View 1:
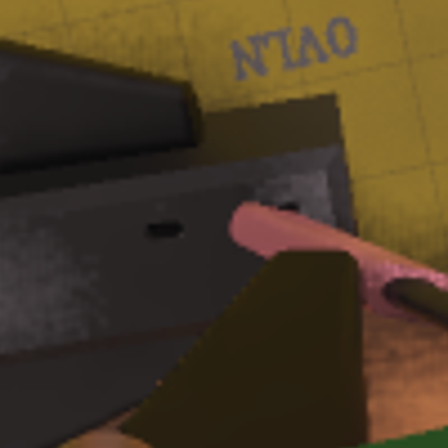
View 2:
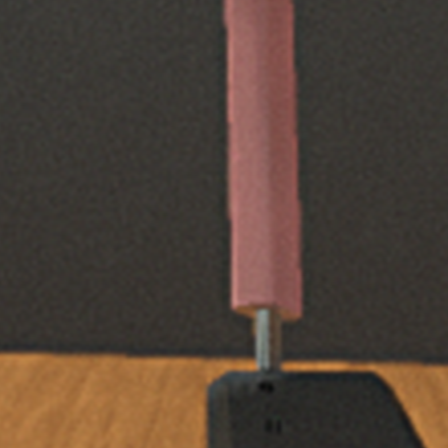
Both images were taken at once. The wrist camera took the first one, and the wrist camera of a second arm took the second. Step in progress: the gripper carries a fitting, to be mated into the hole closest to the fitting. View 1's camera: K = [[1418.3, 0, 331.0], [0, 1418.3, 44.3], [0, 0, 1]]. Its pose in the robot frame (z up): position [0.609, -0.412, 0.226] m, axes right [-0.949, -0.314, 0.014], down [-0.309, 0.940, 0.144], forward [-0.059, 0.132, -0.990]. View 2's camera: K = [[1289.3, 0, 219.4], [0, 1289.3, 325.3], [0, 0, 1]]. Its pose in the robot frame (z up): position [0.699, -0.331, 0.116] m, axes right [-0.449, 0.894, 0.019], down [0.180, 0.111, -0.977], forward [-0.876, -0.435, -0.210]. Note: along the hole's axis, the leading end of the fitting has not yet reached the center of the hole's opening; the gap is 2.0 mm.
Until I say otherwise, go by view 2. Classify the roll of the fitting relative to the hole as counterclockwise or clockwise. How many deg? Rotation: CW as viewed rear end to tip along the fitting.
Hard to tell from this view: somewhere between 31° clockwise and 1° clockwise. I'd look again from closer, or from another side.

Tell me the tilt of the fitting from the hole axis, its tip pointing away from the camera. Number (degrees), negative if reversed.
-23

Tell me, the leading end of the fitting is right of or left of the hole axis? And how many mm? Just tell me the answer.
0 mm

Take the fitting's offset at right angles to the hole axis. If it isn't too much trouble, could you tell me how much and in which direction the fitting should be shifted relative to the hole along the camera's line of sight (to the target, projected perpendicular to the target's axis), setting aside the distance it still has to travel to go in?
3 mm away from the camera

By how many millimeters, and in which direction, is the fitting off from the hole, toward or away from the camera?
3 mm toward the camera

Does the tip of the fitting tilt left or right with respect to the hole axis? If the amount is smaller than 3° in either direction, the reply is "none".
none

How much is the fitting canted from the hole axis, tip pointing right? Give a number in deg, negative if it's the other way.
2
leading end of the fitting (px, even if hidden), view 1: (253, 221)
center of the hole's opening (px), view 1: (279, 211)
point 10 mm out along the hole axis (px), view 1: (276, 237)
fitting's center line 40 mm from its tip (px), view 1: (438, 306)
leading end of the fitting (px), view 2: (269, 370)
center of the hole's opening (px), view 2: (267, 386)
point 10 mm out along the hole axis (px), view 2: (268, 272)
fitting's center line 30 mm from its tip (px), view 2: (260, 35)
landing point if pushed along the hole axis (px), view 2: (269, 394)
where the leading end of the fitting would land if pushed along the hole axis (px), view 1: (254, 216)

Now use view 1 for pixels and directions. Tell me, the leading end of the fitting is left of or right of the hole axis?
left
